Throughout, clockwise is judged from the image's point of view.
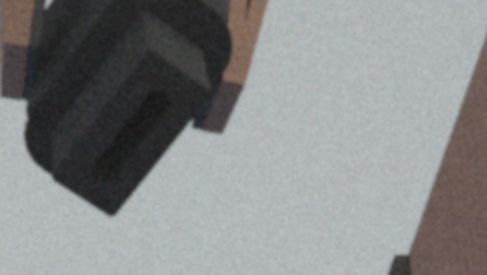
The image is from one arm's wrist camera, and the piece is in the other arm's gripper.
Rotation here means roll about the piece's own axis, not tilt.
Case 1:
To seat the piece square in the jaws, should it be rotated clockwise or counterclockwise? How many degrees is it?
counterclockwise, 26.2 deg
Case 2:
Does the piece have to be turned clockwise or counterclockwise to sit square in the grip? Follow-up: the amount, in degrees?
counterclockwise, 26.2 deg
